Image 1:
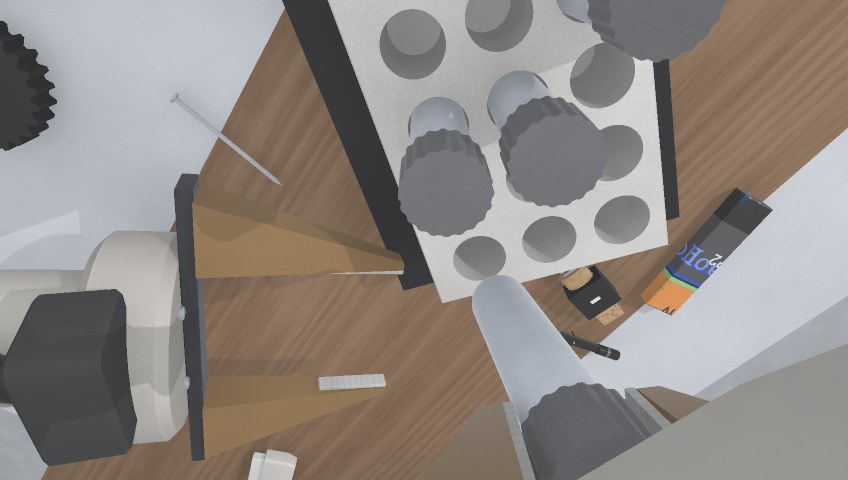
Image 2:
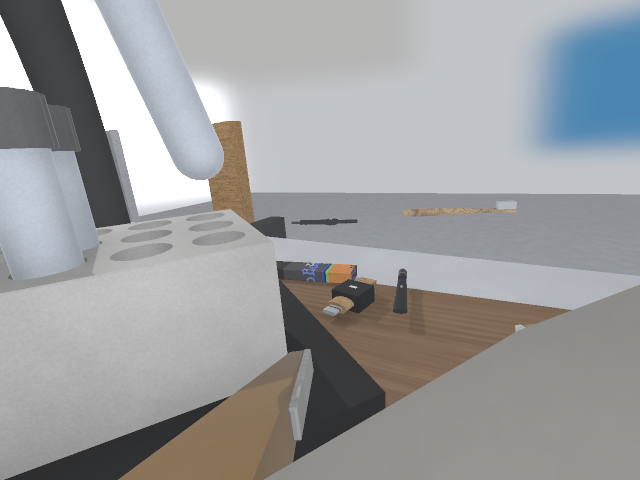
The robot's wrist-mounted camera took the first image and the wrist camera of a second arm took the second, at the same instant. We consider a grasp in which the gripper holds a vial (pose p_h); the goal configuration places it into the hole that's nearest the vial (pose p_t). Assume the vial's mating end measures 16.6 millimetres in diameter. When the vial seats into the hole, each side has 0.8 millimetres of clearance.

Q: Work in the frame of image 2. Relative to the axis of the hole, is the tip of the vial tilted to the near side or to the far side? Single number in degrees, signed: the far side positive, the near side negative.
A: -6.8
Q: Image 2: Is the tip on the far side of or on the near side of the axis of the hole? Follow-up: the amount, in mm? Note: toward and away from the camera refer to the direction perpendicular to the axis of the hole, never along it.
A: 2.5 mm to the far side
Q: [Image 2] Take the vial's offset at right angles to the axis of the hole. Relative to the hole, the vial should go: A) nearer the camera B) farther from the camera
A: A
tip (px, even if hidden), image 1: [494, 293]
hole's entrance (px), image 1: [479, 258]
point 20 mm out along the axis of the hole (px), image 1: [486, 293]
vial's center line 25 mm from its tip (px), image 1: [514, 326]
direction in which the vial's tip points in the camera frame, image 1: [-0.07, -0.24, 0.97]
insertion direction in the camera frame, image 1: [-0.01, -0.50, 0.86]
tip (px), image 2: [209, 178]
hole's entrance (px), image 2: [219, 237]
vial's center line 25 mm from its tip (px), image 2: [175, 105]
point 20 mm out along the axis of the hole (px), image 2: [209, 180]
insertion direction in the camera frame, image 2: [0.08, 0.96, 0.27]
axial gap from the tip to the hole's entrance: 20.7 mm
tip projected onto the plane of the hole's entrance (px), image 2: [219, 236]
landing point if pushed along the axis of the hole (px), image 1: [486, 257]
